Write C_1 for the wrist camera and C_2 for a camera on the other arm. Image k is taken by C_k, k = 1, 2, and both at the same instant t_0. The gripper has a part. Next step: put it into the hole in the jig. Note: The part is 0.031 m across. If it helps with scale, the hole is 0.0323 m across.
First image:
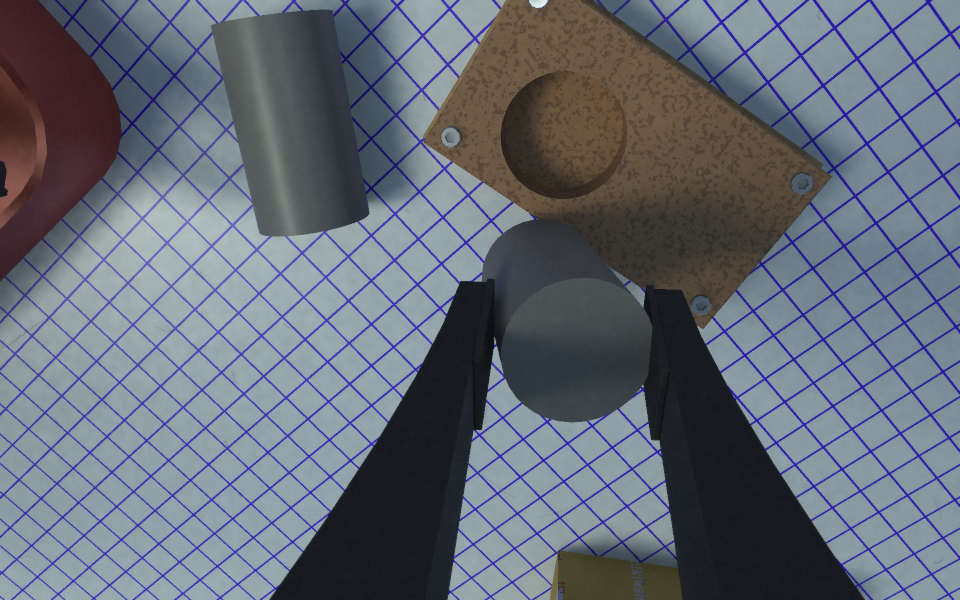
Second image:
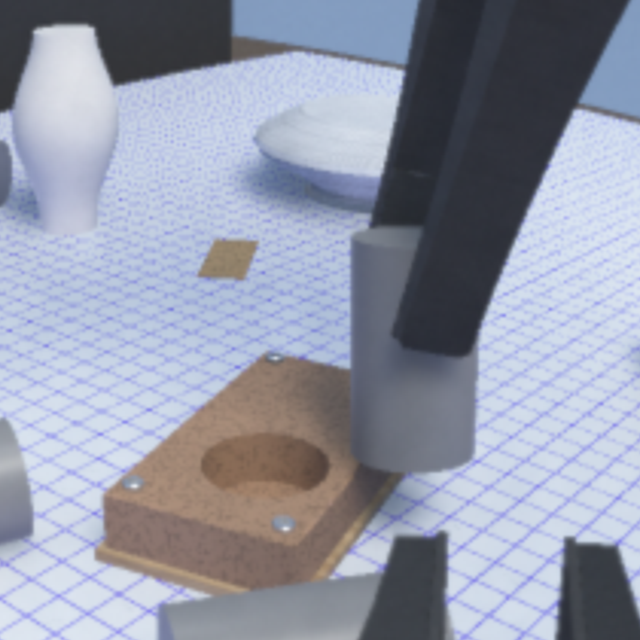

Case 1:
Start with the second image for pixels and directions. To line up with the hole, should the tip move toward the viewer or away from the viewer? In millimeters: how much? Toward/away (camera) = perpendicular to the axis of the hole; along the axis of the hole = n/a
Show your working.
Tip at (412, 450), hole at (265, 464)
Gap along the axis ≈ 4.8 mm
Pushed straight in, it lands at (411, 467)
Its miss has a component of 5.5 px away from the viewer
Scale that way ≈ 2.01 px/mm
Offset = 5.5 / 2.01 = 2.7 mm
Final answer: Toward, 2.7 mm
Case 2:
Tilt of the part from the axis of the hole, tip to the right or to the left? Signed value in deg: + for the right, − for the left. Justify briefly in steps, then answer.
Tip at (412, 450)
50 mm back along its center line: (416, 252)
If it were straight, that would be at (430, 262)
The difference has a component of 12.6 px to the left
At about 4.3 px/mm, that's 12.6 / 4.3 = 2.9 mm
Its tail end leans asin(2.9 / 50) = 3° that way, so its tip points to the right
Final answer: 3
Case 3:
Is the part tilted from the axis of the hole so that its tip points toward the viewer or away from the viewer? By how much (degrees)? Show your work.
Tip at (412, 450)
50 mm back along its center line: (416, 252)
If it were straight, that would be at (430, 262)
The difference has a component of 11.4 px away from the viewer
At about 1.46 px/mm, that's 11.4 / 1.46 = 7.8 mm
Its tail end leans asin(7.8 / 50) = 9° that way, so its tip points toward the viewer
Final answer: Toward, 9 degrees
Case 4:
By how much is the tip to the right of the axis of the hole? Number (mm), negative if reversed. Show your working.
Tip at (412, 450), hole at (265, 464)
Gap along the axis ≈ 4.8 mm
Pushed straight in, it lands at (411, 467)
Its miss has a component of 145.8 px to the right
Scale that way ≈ 4.01 px/mm
Offset = 145.8 / 4.01 = 36.4 mm
Final answer: 36.4
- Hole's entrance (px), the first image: (563, 136)
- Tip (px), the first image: (539, 276)
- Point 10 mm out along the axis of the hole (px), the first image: (563, 142)
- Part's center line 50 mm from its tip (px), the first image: (574, 345)
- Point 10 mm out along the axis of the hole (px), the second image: (266, 428)
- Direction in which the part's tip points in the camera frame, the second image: [-0.01, 0.90, 0.43]
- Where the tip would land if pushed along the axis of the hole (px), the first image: (539, 270)
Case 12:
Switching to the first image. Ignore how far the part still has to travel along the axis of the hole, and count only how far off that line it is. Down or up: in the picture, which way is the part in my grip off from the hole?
down
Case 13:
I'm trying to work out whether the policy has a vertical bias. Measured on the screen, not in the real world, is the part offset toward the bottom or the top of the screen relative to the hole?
Bottom
